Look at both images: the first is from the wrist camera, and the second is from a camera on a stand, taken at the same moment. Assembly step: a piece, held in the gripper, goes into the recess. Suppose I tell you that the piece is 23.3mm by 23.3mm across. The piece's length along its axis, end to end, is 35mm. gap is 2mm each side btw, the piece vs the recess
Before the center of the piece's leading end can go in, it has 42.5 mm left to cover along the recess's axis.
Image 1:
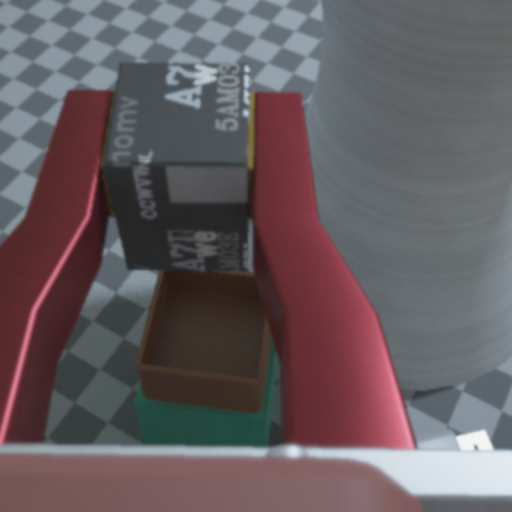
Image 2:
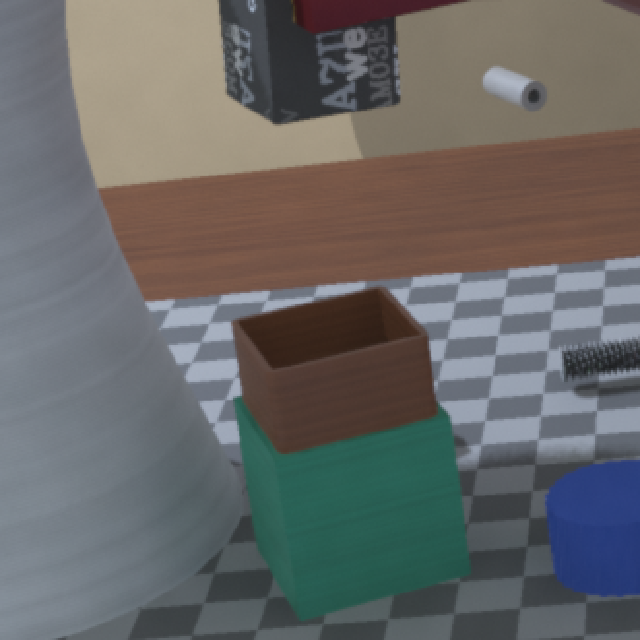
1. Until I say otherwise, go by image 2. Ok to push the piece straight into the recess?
Not yet. Swing the piece's tail end 4 deg left, pivoting on its leading end. Turn it 7 deg clockwise, as seen from its tail end. Shift the piece 3 mm left. Then push it straight in.
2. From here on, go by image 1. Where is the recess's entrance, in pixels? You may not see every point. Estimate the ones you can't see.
(208, 319)
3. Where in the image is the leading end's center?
(191, 221)
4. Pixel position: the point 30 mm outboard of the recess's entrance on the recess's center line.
(203, 246)
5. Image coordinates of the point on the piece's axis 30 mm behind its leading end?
(181, 126)
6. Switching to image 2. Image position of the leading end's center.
(312, 101)
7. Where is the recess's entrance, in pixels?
(327, 327)
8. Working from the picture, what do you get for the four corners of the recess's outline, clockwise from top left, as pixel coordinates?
(236, 321), (378, 288), (421, 334), (272, 370)
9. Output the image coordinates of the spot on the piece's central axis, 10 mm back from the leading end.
(308, 46)
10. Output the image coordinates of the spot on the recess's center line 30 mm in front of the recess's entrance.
(304, 170)
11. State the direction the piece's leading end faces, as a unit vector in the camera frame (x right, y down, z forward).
[0.04, 0.96, 0.27]
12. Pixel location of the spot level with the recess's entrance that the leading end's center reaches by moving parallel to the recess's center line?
(345, 326)
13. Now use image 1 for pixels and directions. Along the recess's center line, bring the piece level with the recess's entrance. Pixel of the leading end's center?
(200, 329)
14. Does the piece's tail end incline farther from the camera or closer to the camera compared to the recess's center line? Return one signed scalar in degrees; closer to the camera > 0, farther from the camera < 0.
+4
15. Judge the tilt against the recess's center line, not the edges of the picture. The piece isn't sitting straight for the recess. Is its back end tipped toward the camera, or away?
Toward
